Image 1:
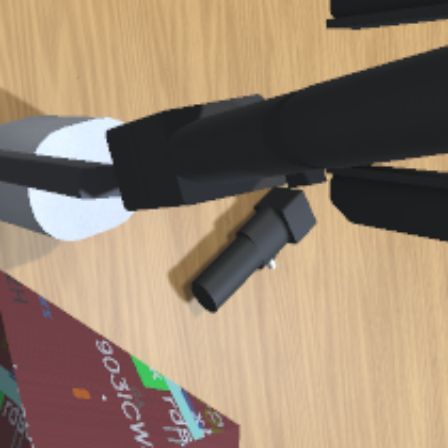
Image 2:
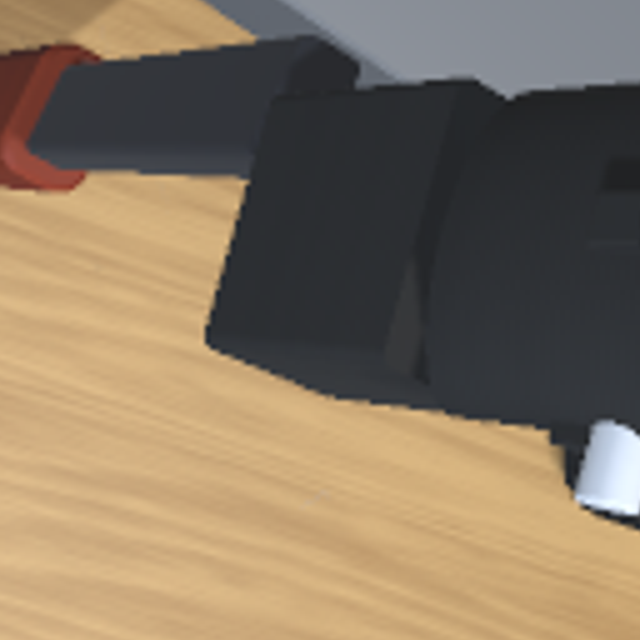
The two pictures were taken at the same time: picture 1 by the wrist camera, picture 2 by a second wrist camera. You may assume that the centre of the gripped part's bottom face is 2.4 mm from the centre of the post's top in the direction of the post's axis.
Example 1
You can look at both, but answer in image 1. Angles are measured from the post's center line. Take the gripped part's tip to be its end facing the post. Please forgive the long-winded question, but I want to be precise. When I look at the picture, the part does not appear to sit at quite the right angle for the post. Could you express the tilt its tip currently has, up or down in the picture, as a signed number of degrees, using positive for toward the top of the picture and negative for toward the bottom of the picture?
-11.1°
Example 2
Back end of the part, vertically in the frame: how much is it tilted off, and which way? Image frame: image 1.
11.1°, up
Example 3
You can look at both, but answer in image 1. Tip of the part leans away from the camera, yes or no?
Yes
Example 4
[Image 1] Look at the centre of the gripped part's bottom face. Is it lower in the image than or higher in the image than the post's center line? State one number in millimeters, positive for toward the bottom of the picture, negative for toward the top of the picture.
-3.9
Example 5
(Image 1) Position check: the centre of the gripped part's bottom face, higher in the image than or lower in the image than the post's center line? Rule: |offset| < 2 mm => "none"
Higher
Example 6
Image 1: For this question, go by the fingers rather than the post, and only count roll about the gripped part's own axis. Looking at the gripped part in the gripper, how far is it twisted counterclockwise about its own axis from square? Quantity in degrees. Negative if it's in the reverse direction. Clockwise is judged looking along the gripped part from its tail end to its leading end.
8.2
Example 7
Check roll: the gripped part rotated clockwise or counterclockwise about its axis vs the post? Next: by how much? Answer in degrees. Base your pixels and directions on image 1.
Counterclockwise, 7.1°
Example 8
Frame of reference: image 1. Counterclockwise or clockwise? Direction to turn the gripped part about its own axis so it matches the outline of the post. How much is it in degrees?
Clockwise, 7.1°
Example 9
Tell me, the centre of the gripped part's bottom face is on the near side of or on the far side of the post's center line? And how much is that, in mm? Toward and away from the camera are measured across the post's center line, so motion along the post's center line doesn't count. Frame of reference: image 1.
Far side, 7.2 mm
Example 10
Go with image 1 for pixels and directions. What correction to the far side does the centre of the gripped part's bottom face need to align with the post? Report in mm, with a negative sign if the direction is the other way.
-7.2
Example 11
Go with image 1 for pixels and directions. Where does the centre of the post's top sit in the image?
[104, 182]
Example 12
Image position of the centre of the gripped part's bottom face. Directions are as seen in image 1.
[160, 161]
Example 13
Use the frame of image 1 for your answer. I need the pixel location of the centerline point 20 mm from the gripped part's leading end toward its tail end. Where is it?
[273, 137]
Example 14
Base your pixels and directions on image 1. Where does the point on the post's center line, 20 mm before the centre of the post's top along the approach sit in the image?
[232, 204]
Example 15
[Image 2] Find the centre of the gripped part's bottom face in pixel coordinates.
[302, 249]
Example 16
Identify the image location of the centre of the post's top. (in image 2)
[304, 108]
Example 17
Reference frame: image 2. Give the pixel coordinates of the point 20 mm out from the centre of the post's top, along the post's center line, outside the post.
[539, 99]
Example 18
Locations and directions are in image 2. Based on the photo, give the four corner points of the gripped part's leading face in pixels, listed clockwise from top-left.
[269, 91], [400, 161], [333, 401], [196, 344]
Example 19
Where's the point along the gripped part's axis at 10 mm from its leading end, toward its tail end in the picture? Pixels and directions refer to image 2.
[450, 253]
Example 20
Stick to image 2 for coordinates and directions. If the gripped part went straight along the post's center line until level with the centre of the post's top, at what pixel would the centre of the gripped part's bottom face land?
[280, 247]
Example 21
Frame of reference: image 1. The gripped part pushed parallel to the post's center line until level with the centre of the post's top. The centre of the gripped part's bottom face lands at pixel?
[147, 160]
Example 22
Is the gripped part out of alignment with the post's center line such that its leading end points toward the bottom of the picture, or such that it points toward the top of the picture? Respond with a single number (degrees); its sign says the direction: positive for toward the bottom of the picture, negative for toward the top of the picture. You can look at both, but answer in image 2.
3.4
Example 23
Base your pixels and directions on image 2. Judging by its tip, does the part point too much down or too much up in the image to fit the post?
down
